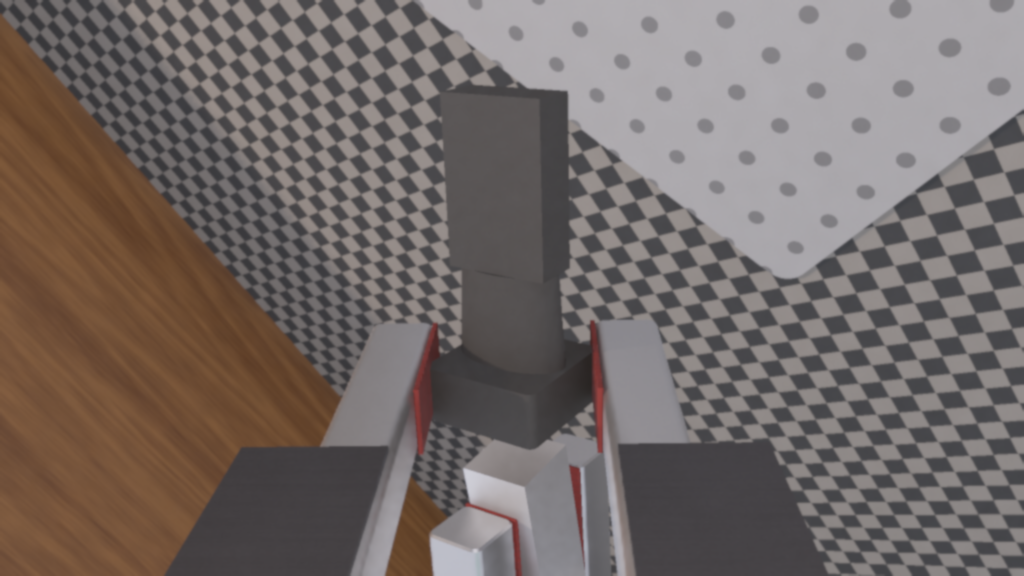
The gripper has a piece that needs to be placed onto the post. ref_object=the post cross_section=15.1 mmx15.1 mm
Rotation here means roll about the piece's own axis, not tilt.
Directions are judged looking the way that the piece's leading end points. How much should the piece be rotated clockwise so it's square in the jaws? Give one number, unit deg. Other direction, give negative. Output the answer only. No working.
-31

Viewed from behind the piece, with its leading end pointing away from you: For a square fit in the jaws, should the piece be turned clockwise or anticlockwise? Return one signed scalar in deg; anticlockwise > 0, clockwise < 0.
31

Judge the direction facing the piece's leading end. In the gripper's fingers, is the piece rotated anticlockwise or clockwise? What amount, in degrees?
31° anticlockwise

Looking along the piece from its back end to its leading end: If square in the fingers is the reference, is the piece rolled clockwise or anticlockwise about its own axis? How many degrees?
31° clockwise
